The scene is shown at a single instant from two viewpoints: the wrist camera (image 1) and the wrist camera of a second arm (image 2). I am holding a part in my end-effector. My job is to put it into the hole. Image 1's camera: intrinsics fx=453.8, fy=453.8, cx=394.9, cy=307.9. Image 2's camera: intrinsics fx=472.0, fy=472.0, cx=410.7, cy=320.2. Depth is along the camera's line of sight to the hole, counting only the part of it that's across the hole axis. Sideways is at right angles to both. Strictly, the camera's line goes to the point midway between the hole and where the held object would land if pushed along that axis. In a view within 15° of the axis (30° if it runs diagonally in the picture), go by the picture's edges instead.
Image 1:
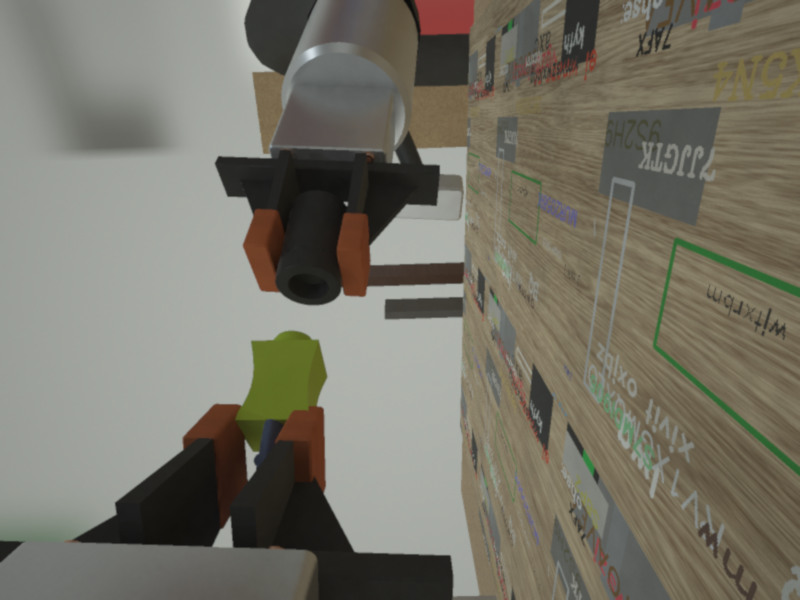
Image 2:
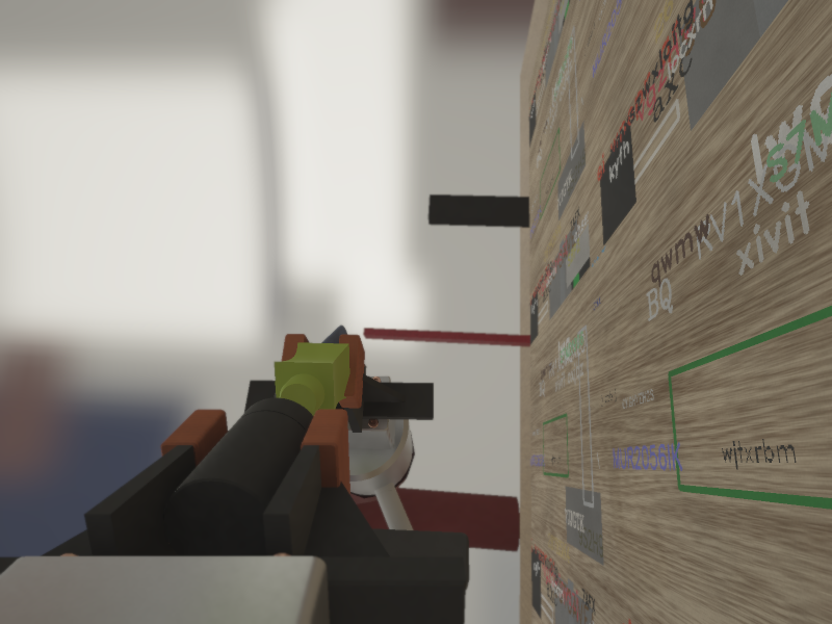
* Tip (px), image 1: (294, 341)
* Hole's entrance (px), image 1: (308, 286)
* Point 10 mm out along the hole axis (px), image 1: (304, 309)
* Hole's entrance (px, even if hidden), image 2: (280, 435)
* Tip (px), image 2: (298, 401)
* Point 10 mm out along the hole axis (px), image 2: (291, 419)
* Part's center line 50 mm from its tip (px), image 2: (334, 357)
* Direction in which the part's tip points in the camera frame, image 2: [-0.08, 0.21, -0.97]
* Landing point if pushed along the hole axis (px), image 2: (274, 435)
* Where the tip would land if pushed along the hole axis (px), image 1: (303, 286)
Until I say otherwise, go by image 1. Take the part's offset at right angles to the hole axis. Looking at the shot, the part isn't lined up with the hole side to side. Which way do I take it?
Right
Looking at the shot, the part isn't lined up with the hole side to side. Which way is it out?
Left
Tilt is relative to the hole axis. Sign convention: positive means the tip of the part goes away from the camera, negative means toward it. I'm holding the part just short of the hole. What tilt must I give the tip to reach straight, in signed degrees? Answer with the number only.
-3
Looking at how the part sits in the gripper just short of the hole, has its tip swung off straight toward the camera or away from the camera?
Its tip has swung 3° away from the camera.
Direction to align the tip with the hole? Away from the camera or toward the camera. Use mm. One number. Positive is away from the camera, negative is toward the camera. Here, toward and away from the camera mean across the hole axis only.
-0.5
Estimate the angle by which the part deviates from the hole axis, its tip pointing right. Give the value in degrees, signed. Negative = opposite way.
-1
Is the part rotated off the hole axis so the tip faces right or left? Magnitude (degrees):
Left, 1°
